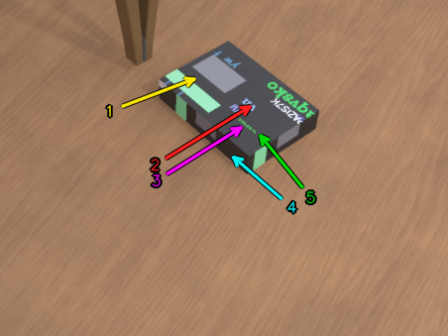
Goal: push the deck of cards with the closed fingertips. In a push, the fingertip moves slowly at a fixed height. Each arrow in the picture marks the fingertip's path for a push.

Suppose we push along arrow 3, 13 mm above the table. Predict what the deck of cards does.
It slides, and turns counterclockwise by about 15° (seen from above).
